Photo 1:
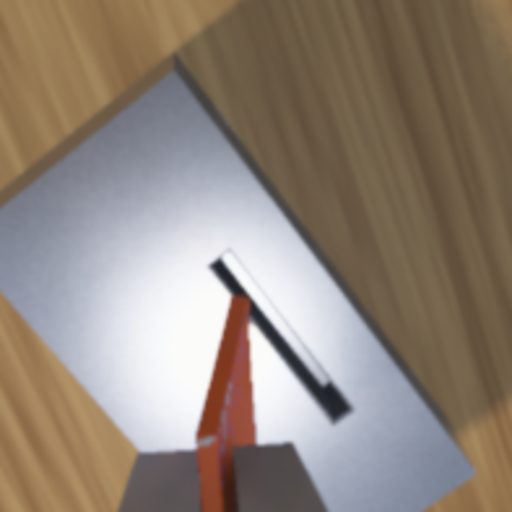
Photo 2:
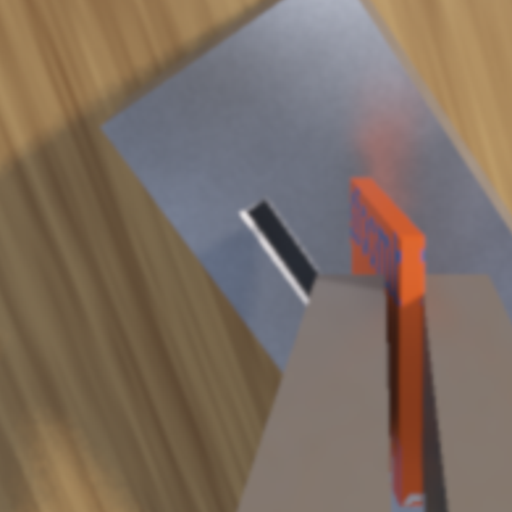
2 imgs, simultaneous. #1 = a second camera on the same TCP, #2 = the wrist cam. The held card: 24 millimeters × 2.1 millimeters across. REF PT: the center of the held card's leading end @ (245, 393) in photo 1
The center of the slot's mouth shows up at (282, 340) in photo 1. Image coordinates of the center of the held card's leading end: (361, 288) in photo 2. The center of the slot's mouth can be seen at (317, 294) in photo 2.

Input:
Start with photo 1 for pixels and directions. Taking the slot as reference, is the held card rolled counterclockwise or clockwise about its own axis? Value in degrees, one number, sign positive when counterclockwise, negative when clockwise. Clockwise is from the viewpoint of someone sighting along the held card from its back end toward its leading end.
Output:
-34

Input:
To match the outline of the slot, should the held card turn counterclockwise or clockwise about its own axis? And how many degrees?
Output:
counterclockwise, 34°

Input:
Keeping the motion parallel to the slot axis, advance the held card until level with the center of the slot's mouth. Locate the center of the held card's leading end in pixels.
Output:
(242, 370)

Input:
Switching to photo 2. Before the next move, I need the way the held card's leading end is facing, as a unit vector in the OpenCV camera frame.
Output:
[-0.14, -0.24, 0.96]

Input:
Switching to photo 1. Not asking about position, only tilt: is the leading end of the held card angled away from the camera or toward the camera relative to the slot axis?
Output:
toward

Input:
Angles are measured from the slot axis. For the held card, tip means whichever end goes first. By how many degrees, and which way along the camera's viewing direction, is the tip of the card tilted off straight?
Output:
4° toward the camera

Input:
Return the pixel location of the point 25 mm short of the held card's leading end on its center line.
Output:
(223, 508)

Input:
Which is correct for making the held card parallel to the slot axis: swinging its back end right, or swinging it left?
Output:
right

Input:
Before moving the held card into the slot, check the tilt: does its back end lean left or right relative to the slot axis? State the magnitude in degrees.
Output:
left, 9°

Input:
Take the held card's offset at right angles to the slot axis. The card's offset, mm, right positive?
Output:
-5 mm

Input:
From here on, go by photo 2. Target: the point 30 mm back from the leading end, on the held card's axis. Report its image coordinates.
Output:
(407, 368)

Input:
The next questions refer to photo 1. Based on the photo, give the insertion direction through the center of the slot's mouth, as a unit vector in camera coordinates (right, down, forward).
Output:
[-0.07, -0.41, 0.91]

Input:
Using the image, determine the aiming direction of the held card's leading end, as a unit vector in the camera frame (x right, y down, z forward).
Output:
[0.07, -0.50, 0.86]

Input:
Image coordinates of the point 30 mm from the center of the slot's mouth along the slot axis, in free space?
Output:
(305, 438)

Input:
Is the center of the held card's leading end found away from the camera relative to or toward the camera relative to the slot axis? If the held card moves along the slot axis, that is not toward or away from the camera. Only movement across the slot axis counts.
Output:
away

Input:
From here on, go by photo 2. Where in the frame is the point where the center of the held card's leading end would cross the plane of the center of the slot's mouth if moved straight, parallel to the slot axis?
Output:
(361, 265)

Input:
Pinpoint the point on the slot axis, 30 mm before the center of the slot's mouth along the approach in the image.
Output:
(306, 399)
